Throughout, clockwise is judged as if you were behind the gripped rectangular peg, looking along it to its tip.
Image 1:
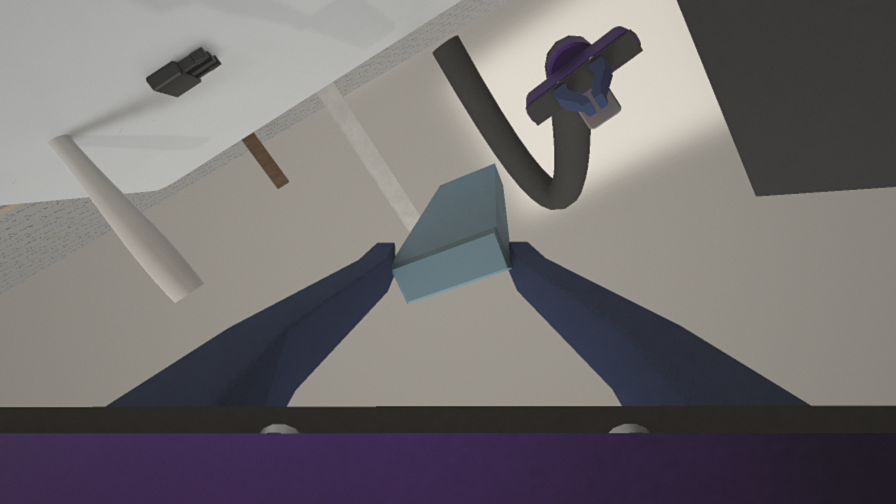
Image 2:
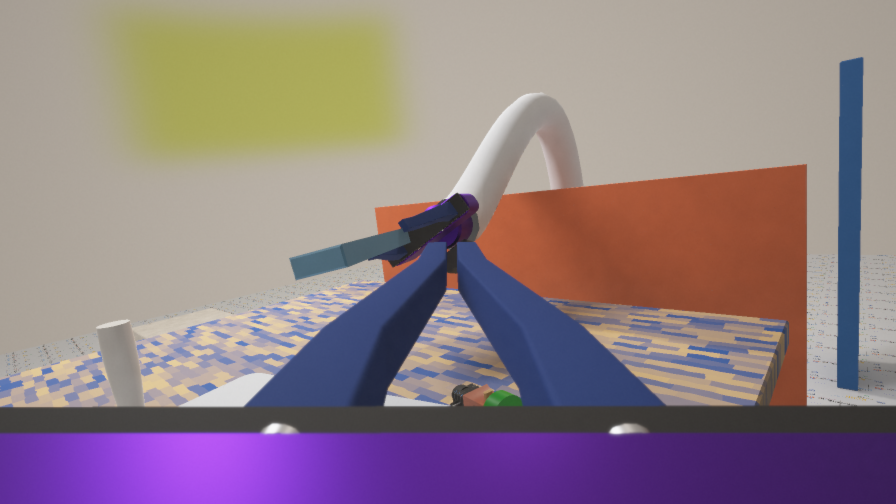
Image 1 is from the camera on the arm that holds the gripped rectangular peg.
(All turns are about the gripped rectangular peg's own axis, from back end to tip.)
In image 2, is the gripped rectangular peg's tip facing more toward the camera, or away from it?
Toward
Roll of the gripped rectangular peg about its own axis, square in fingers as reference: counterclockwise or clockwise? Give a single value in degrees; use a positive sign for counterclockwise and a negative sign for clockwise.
22
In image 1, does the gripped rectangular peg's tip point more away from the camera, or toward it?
Away
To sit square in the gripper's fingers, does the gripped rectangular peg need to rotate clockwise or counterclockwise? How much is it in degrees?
22° clockwise
